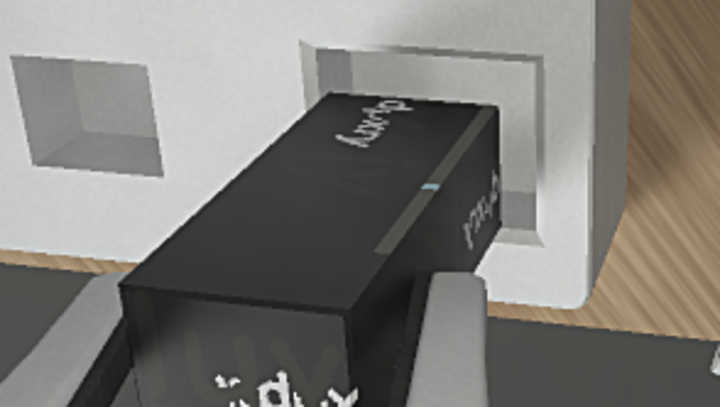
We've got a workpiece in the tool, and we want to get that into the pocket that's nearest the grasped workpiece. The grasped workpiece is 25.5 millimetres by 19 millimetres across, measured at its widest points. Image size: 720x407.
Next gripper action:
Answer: It's lined up and straight, so guide it straight in.
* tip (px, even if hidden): (417, 158)
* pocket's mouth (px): (424, 145)
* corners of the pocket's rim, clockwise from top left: (310, 51), (532, 66), (533, 236), (326, 216)
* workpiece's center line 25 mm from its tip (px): (357, 231)
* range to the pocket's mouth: 18.7 cm
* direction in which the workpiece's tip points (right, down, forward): [0.21, -0.45, 0.87]
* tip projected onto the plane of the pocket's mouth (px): (420, 153)
